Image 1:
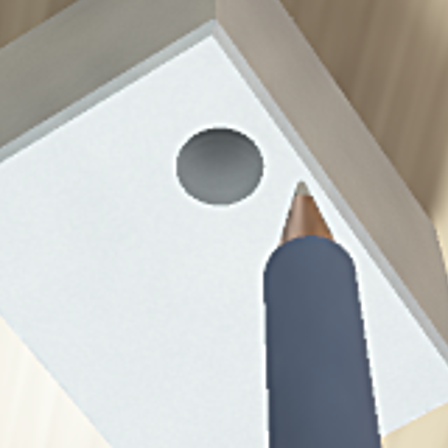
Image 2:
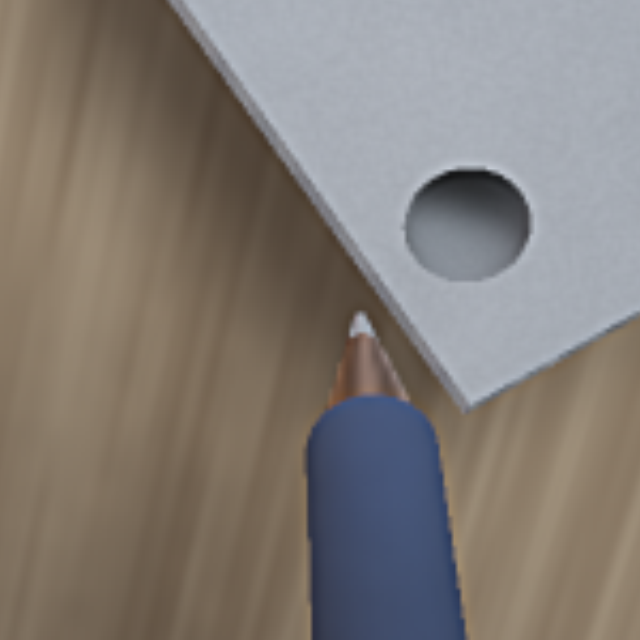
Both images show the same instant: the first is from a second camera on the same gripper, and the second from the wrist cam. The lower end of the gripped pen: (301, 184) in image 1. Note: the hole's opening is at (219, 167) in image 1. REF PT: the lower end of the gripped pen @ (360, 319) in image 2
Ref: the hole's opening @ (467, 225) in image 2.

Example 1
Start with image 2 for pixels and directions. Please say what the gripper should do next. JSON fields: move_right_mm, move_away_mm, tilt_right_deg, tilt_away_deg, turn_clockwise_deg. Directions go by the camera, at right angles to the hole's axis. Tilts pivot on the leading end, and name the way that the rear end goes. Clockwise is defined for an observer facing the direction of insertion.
{"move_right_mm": 11.0, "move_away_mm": -1.9, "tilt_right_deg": 0, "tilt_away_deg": 0, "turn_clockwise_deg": 0}
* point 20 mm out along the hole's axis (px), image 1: (218, 243)
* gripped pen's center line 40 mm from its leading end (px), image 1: (318, 372)
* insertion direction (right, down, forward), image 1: [-0.03, -0.36, 0.93]
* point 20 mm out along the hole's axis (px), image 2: (489, 329)
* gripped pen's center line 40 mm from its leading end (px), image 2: (384, 591)
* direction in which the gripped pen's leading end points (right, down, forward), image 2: [-0.03, -0.36, 0.93]
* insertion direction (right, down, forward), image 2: [-0.03, -0.36, 0.93]
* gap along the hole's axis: 11.5 mm
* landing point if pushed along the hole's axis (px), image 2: (355, 259)
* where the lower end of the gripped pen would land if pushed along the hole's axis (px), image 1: (297, 143)

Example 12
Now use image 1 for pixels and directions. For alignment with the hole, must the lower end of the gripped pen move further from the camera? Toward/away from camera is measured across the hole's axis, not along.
yes
